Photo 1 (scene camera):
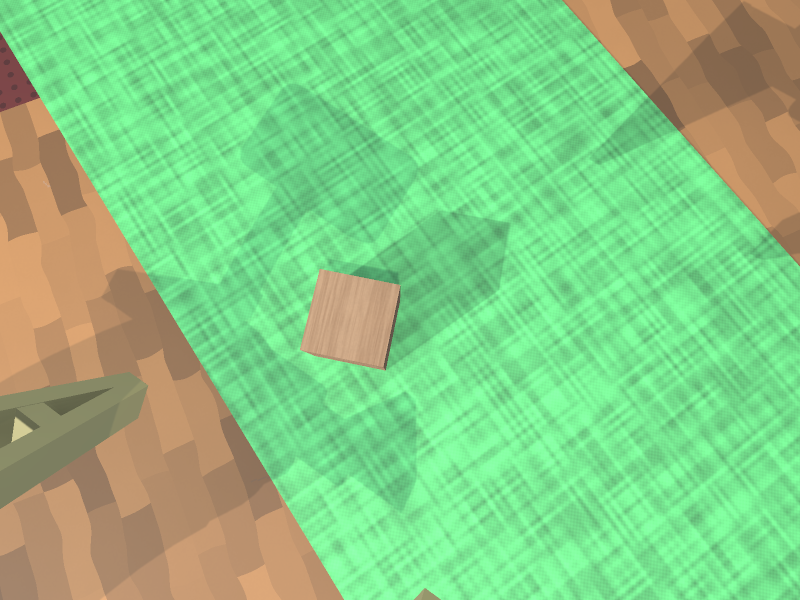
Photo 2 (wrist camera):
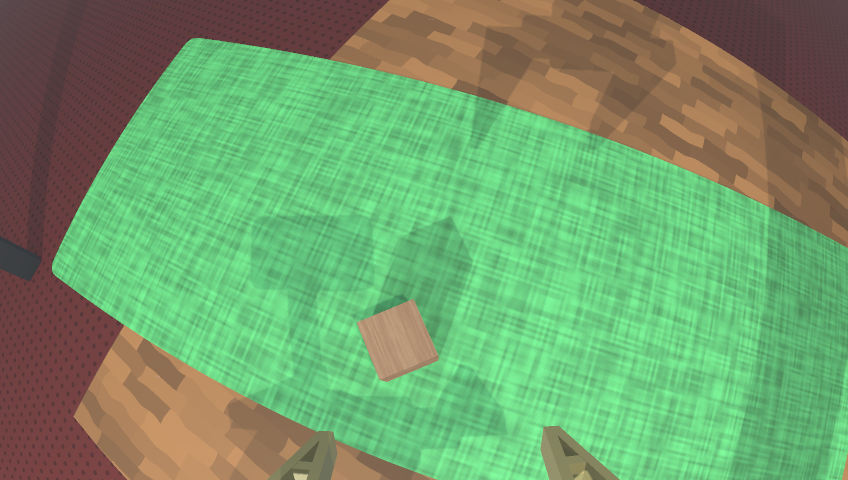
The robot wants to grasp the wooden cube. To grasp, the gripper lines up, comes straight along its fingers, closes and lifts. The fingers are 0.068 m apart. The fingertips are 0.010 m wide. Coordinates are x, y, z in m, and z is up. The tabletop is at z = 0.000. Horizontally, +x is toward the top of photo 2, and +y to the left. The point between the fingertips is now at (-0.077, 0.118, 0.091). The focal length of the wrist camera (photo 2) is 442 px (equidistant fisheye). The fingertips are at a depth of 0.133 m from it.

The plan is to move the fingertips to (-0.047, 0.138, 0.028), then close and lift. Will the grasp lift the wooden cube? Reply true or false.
false

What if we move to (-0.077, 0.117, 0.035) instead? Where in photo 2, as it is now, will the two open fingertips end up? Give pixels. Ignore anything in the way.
(364, 431) and (515, 427)

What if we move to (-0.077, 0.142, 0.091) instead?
(268, 437) and (470, 442)
